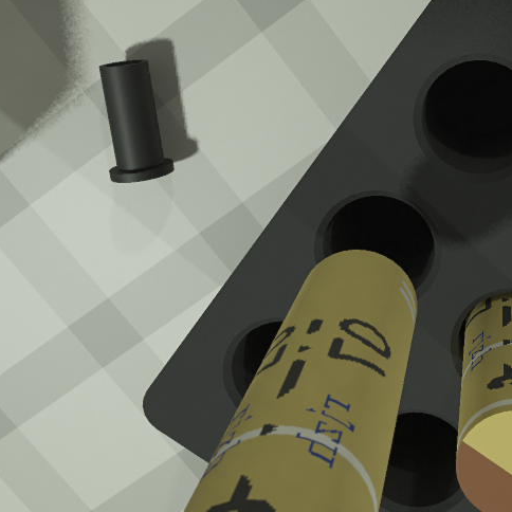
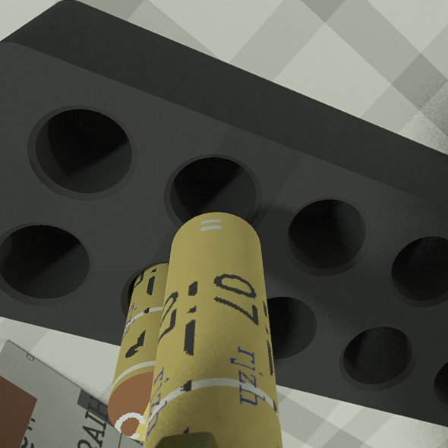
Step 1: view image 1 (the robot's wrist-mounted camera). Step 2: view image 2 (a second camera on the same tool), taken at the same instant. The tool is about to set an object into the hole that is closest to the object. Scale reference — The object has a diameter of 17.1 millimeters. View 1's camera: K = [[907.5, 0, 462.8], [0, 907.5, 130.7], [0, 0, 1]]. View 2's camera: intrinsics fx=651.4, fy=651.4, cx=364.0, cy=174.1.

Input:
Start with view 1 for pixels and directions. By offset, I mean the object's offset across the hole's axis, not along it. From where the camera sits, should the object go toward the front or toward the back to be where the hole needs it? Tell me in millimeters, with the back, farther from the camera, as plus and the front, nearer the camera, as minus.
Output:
+0.8 mm

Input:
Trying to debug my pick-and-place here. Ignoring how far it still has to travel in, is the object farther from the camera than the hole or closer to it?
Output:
Closer

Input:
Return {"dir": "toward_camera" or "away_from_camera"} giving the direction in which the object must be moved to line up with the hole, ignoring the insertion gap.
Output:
{"dir": "away_from_camera"}
